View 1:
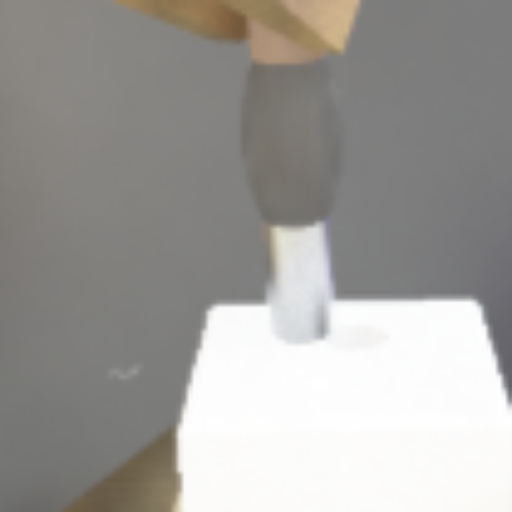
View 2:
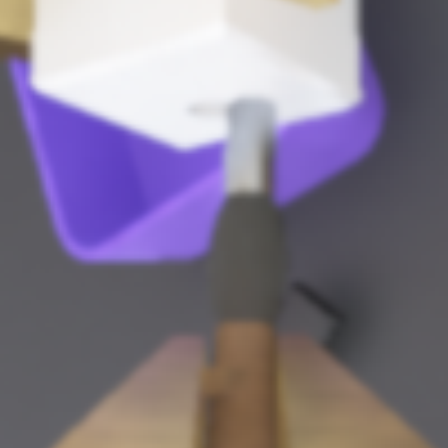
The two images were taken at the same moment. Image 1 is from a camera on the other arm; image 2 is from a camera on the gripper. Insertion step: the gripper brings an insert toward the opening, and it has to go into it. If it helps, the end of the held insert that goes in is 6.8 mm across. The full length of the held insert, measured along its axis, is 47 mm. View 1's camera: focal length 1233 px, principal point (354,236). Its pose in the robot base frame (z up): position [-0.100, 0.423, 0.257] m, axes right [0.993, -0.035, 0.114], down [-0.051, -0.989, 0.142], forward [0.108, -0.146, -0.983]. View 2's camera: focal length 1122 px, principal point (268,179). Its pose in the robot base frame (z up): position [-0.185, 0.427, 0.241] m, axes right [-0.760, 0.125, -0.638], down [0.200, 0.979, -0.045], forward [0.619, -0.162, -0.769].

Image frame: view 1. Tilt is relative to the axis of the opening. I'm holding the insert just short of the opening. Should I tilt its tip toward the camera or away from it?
Toward the camera.
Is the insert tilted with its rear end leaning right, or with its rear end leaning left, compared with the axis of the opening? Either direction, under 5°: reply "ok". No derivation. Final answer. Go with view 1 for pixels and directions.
ok
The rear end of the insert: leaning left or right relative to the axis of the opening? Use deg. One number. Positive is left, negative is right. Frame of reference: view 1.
1
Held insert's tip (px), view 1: (301,330)
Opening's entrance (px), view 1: (354,337)
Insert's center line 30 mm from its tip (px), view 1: (288,59)
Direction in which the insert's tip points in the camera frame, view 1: [0.03, 0.92, 0.39]
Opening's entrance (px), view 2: (213,109)
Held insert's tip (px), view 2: (252,106)
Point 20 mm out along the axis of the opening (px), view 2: (213,253)
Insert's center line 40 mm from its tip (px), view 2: (243,405)
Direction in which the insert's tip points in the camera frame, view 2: [0.02, -0.93, 0.36]
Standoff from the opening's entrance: 0.4 mm
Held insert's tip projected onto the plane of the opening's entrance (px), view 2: (252,103)
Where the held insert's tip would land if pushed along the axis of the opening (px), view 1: (301,334)
